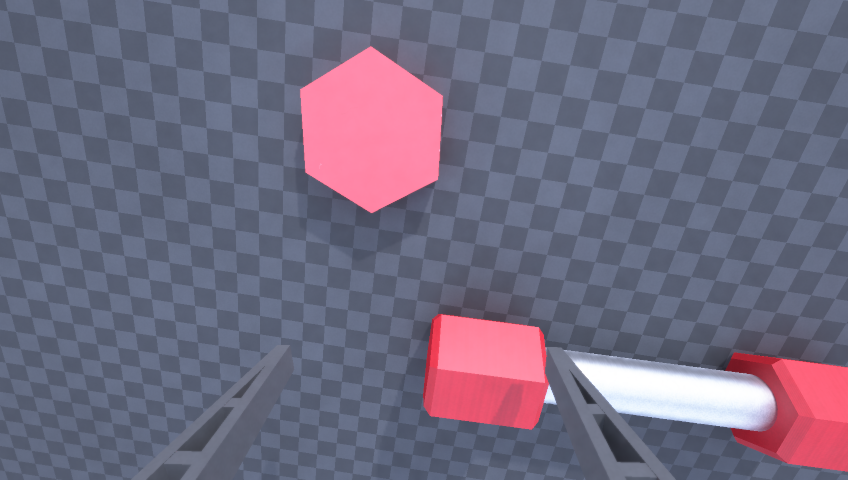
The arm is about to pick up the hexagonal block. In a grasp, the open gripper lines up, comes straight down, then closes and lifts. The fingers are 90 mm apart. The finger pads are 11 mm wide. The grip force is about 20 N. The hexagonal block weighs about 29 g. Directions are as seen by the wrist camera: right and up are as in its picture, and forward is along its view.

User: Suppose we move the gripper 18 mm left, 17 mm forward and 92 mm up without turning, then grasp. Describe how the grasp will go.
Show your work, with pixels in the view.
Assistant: Open fingertips: (262, 118) and (484, 112)
Their height above the table: 7 mm
Way in: clear.
The fingers overlap it by 6 mm from their tips.
Width at the pads: 54 mm
Once gripped, the pads press on it head-on.
Weight: about 29 g
Center of mass: (374, 135), 8 mm horizontally from the middle of where it's gripped
The pads can hold that.
Answer: It's held firmly, and lifts cleanly.
